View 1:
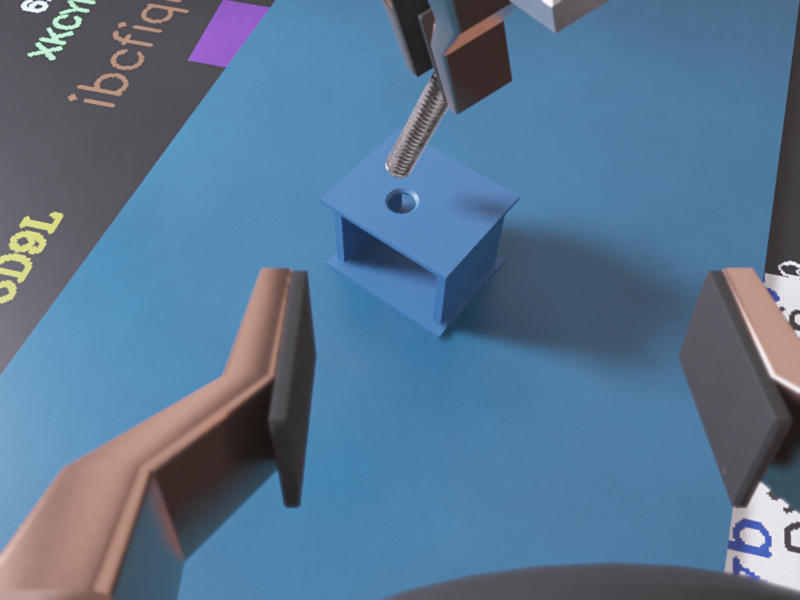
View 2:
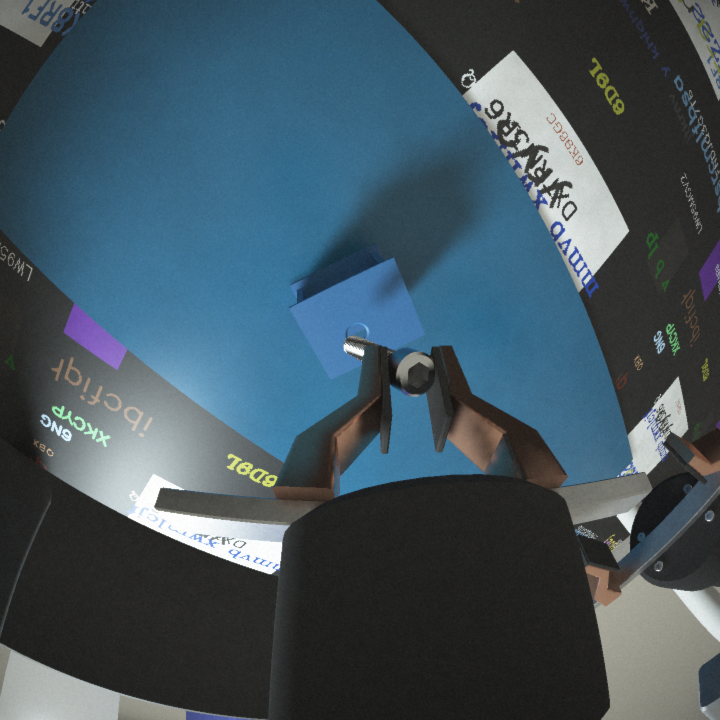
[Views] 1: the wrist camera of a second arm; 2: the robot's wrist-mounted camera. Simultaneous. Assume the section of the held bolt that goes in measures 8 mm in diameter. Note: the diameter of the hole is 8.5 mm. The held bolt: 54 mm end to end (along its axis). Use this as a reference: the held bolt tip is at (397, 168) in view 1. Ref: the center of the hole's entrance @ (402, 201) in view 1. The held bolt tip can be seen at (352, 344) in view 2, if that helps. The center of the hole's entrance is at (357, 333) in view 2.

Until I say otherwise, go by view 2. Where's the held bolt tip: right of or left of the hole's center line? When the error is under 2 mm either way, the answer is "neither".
left
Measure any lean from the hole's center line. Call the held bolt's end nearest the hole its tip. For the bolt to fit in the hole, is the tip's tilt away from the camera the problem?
Yes
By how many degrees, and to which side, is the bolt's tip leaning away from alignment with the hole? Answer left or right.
15 degrees, left
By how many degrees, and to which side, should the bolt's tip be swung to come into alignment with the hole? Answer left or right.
15 degrees, right
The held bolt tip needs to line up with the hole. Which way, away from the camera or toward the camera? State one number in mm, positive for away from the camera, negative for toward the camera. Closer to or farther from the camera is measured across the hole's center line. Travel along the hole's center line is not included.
1
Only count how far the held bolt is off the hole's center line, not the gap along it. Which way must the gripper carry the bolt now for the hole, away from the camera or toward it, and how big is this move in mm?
Away from the camera, 1 mm.
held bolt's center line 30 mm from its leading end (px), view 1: (436, 97)
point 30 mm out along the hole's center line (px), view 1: (404, 128)
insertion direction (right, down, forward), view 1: [-0.02, 0.55, 0.83]
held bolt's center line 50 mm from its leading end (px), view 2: (411, 372)
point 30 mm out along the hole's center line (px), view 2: (371, 368)
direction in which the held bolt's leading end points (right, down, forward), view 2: [-0.35, -0.19, 0.92]
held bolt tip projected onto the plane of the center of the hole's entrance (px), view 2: (348, 334)
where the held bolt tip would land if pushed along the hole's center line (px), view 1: (396, 192)
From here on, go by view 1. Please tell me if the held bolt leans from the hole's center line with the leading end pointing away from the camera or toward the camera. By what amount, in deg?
away, 2°
